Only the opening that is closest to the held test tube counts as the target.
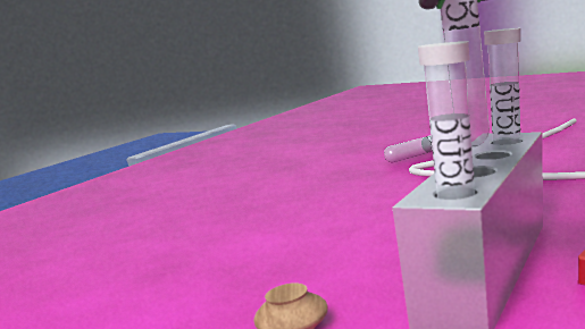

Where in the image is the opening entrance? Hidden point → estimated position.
x=476, y=171

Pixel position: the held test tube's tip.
x=474, y=146

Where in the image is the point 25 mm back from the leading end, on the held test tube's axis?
x=467, y=88

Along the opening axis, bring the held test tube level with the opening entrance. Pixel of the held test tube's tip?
x=475, y=167

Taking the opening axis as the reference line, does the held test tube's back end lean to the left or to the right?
left

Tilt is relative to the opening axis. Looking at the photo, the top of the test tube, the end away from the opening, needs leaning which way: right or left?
right

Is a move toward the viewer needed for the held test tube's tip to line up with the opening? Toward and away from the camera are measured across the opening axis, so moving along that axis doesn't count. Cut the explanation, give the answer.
yes

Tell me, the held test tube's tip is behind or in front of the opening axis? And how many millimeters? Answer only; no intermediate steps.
7.2 mm behind
